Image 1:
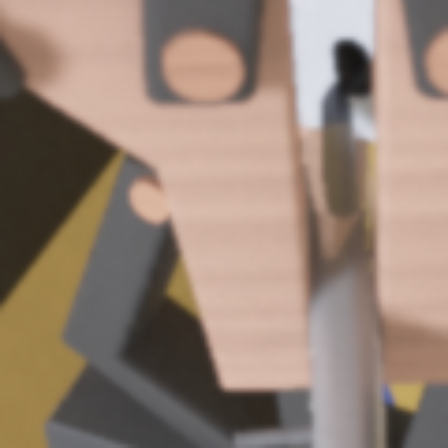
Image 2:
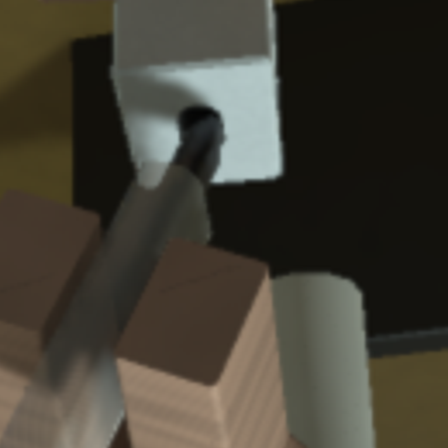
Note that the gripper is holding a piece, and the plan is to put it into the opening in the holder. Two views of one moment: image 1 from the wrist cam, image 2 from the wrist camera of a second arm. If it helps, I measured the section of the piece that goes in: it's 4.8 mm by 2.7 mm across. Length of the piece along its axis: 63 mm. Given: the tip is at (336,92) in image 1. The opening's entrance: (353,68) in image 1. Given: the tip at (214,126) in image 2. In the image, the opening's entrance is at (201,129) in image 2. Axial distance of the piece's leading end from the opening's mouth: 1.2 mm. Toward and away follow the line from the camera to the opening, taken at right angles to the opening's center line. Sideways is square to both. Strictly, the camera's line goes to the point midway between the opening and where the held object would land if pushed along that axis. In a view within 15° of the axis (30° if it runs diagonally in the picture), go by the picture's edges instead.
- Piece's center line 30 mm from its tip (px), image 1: (348,386)
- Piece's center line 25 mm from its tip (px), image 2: (88,377)
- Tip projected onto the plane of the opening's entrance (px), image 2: (213,114)
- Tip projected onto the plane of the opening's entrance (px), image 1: (341,82)

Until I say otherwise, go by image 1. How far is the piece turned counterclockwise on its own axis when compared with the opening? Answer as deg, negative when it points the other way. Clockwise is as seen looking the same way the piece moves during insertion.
+2

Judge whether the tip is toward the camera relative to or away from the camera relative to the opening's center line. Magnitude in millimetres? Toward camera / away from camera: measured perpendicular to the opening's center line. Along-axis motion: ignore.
Away, 2 mm

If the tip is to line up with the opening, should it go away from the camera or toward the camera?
Toward

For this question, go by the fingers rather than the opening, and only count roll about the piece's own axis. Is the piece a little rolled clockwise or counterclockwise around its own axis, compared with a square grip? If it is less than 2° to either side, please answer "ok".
Counterclockwise

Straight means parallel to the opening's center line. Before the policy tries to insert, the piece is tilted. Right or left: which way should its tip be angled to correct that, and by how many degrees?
Right, 21 degrees

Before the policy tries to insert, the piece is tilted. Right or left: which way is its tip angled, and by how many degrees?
Left, 21 degrees

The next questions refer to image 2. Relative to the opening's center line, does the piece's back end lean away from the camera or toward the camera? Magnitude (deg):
0°

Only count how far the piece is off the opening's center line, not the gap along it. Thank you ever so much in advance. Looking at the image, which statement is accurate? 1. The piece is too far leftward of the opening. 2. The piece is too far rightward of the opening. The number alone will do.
2

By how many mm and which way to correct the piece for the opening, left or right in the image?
1 mm left
